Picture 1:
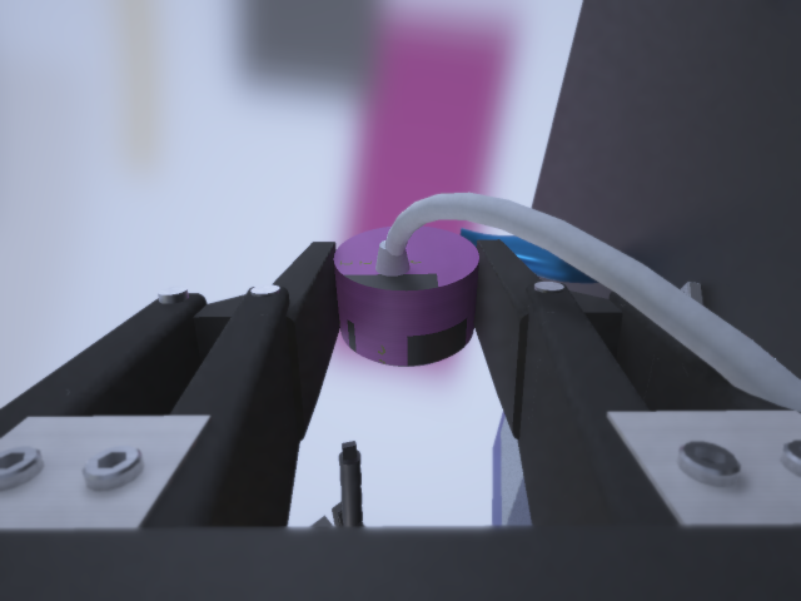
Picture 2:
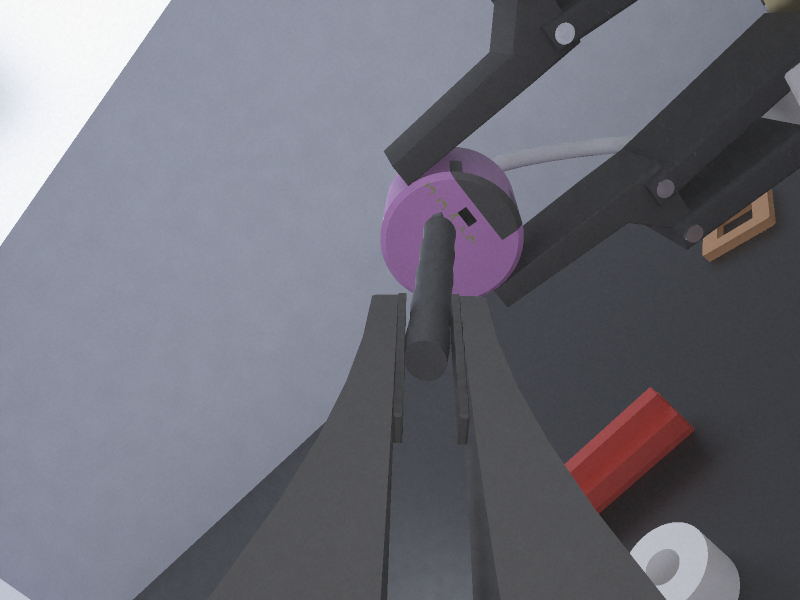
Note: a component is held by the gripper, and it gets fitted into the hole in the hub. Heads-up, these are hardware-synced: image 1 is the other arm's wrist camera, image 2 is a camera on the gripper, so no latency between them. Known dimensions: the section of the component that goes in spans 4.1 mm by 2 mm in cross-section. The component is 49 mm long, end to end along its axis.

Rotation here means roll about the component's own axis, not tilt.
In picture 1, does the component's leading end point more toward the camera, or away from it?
toward
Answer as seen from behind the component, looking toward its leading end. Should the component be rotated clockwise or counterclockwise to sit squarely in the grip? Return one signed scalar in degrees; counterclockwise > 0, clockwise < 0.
-23
